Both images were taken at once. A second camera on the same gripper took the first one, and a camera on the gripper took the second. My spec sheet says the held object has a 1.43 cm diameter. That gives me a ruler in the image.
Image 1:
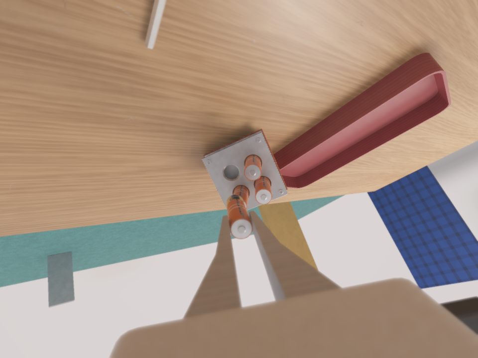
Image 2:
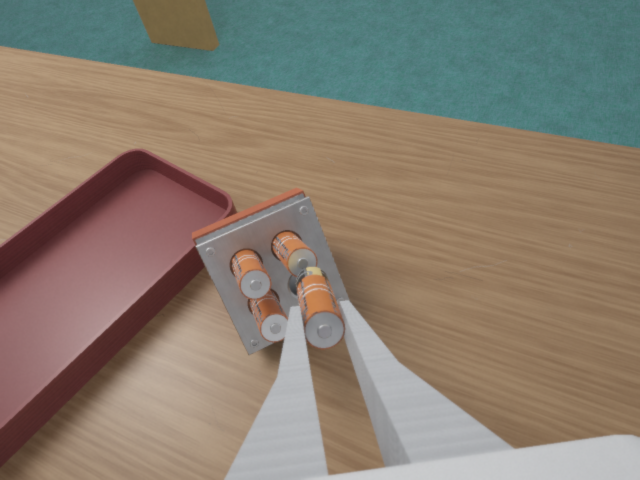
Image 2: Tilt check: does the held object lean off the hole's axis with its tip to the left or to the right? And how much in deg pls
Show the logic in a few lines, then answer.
Tip at (312, 282)
50 mm back along its center line: (324, 330)
If it were straight, that would be at (348, 324)
The difference has a component of 23.4 px to the left
At about 2.86 px/mm, that's 23.4 / 2.86 = 8.2 mm
Its back end leans asin(8.2 / 50) = 9° that way, so its tip points to the right
Answer: Right, 9°
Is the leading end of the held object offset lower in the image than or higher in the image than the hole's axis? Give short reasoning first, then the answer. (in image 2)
Tip at (312, 282), hole at (303, 284)
Gap along the axis ≈ 43.5 mm
Pushed straight in, it lands at (291, 258)
Its miss has a component of 26.4 px toward the top of the picture
Scale that way ≈ 1.82 px/mm
Offset = 26.4 / 1.82 = 14.5 mm
Answer: Higher
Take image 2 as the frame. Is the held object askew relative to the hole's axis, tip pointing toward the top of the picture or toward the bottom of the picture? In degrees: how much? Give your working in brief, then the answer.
Tip at (312, 282)
50 mm back along its center line: (324, 330)
If it were straight, that would be at (348, 324)
The difference has a component of 4.4 px toward the bottom of the picture
At about 2.8 px/mm, that's 4.4 / 2.8 = 1.6 mm
Its back end leans asin(1.6 / 50) = 2° that way, so its tip points toward the top of the picture
Answer: Up, 2°
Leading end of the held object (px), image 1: (234, 202)
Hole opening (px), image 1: (231, 172)
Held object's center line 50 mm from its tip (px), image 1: (241, 229)
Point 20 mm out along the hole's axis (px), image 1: (229, 178)
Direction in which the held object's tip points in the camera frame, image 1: [-0.10, -0.24, 0.97]
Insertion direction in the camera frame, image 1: [0.06, -0.28, 0.96]
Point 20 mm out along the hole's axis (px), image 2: (312, 295)
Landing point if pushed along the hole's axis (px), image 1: (238, 186)
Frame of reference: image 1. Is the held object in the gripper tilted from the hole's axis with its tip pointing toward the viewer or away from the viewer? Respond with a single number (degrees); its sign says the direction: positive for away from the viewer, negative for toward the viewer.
5
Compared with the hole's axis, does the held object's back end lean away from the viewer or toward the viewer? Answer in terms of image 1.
Toward
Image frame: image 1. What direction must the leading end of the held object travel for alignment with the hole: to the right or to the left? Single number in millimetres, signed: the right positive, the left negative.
-10.3
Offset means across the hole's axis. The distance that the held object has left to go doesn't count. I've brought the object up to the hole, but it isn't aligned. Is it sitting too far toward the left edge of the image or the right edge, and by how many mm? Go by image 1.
The right edge, 10.3 mm
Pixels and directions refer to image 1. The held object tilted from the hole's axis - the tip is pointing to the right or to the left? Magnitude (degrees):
Left, 8°
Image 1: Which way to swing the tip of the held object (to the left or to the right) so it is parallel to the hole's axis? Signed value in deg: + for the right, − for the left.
8
